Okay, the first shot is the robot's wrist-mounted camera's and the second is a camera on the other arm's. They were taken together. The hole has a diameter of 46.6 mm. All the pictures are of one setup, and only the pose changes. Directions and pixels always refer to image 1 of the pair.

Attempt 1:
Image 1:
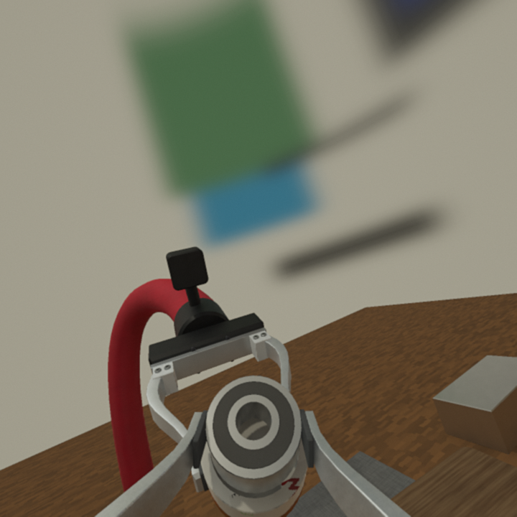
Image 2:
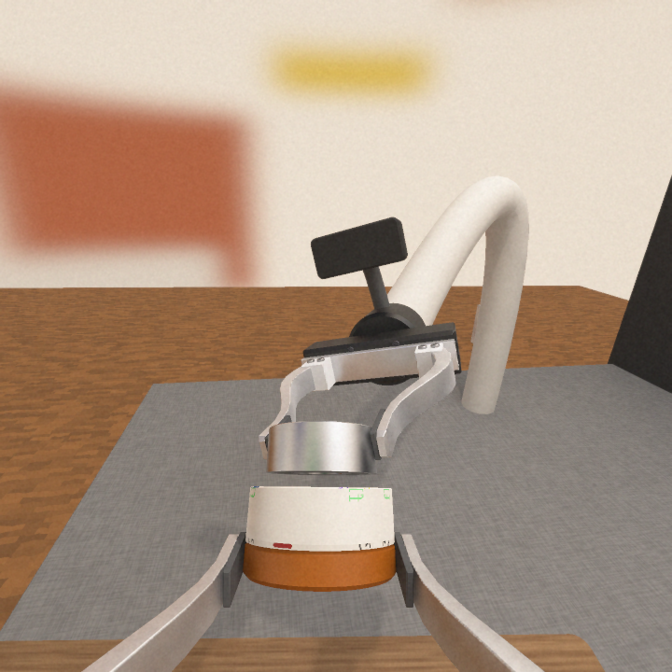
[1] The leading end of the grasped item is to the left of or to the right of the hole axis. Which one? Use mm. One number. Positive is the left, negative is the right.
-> 0.0
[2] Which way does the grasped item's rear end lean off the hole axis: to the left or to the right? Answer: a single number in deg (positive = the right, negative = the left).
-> 0
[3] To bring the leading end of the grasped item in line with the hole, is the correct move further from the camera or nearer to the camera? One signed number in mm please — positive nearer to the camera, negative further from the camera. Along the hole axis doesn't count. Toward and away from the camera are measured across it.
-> 0.0
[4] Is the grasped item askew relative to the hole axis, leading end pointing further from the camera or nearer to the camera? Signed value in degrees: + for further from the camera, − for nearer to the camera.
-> 0
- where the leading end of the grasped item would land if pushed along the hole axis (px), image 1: (254, 440)
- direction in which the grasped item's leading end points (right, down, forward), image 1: [0.03, 0.82, 0.57]

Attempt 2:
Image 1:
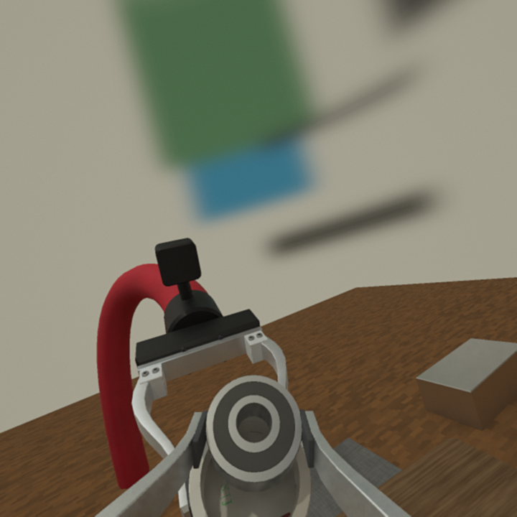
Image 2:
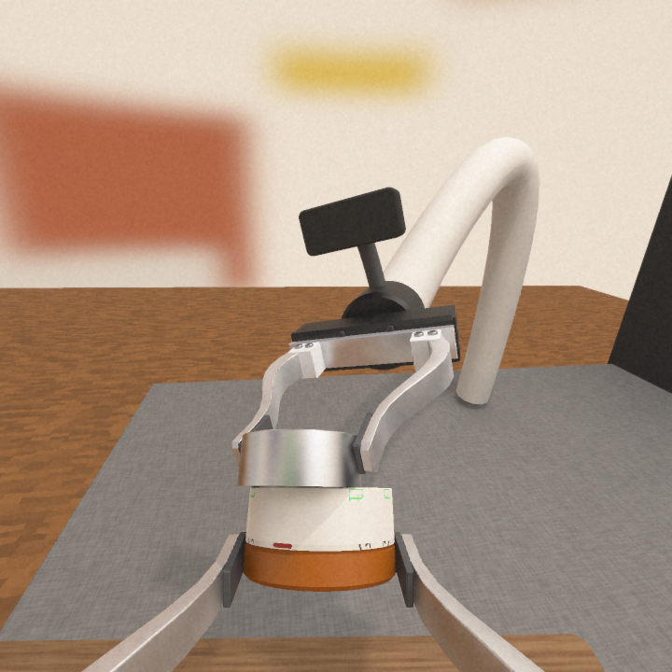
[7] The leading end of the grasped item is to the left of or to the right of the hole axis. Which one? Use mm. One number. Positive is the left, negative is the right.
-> -1.6
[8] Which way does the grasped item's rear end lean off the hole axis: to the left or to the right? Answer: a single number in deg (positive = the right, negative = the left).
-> 0
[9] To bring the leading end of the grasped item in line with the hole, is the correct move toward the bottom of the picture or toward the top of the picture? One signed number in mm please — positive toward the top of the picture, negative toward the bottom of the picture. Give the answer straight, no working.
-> -16.3
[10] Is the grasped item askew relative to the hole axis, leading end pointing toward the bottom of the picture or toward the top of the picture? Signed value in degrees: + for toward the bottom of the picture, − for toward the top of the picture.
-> 0
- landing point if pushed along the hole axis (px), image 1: (253, 434)
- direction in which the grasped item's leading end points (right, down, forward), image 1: [-0.01, 0.77, 0.64]
